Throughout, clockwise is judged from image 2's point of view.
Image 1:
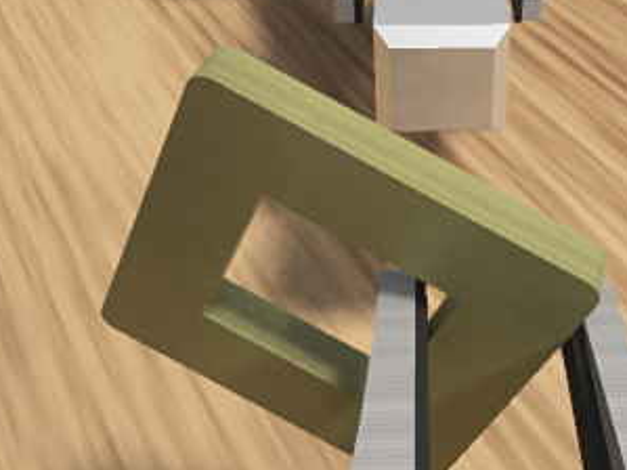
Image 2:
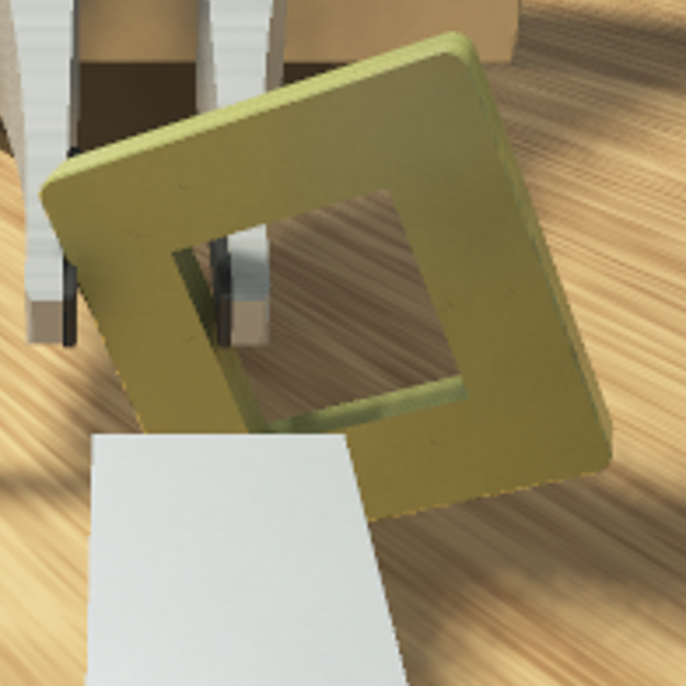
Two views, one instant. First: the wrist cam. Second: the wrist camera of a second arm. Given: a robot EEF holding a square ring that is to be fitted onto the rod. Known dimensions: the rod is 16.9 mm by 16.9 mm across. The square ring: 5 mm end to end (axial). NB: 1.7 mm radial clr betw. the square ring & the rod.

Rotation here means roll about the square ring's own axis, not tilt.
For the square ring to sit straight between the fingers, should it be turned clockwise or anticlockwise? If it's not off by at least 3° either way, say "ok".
Clockwise

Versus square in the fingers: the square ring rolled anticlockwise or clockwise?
Anticlockwise
